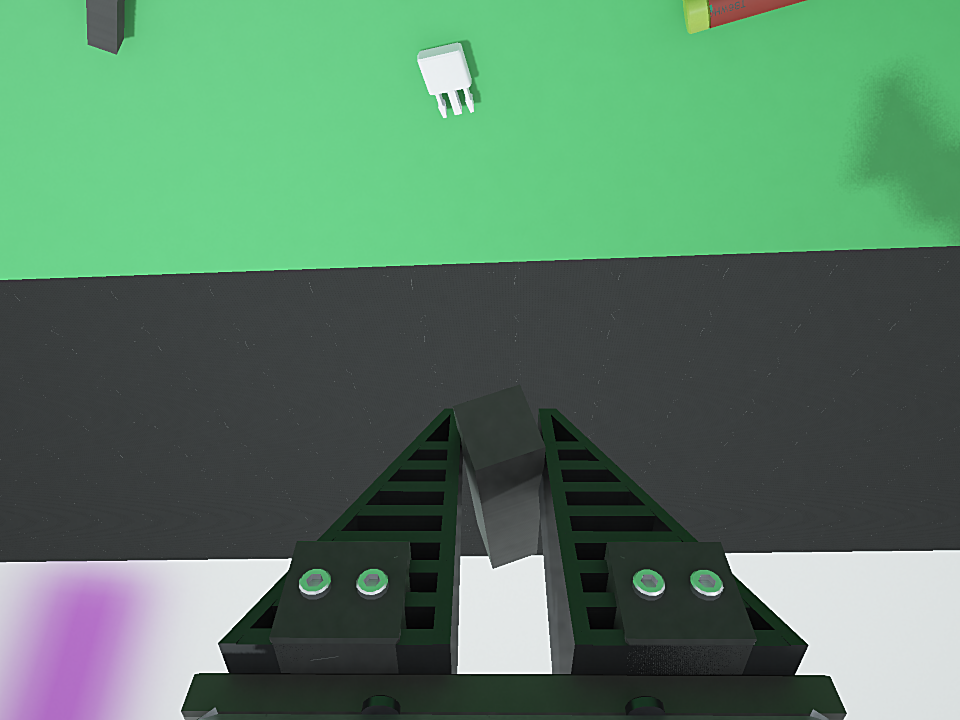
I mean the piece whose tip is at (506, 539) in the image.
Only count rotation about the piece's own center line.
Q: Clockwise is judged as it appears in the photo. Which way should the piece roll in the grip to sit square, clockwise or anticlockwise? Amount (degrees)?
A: clockwise, 18.5°
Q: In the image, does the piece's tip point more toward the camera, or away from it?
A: away
